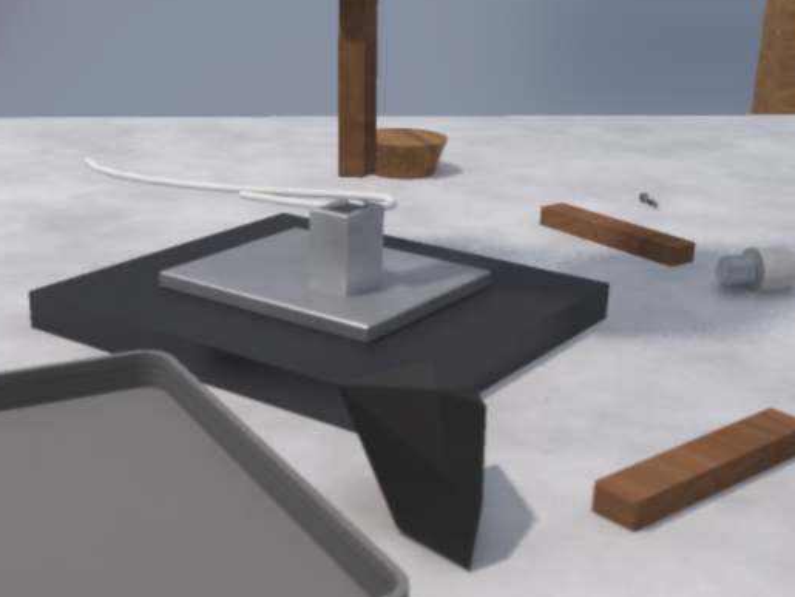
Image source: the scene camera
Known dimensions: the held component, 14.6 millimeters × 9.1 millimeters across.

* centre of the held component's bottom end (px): (357, 175)
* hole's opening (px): (347, 206)
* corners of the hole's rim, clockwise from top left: (322, 208), (348, 200), (371, 204), (345, 213)
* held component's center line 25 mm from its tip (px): (357, 101)
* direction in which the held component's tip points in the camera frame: [-0.01, 0.97, 0.24]
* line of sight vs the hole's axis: 76 degrees
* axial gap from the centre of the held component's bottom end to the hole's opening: 11 mm
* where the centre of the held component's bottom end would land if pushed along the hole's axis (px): (356, 208)
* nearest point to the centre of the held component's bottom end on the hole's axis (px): (348, 174)
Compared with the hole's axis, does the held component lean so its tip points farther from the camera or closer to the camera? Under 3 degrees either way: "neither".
closer
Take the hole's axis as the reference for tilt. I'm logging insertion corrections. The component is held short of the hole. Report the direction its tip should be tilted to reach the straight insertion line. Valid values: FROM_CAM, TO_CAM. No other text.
FROM_CAM
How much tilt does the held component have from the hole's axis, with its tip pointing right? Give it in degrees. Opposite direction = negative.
1
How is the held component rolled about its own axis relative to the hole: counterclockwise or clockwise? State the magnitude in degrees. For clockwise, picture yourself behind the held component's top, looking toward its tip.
18 degrees counterclockwise
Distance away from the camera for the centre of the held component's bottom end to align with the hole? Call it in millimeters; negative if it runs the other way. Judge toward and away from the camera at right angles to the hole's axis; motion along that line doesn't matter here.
2
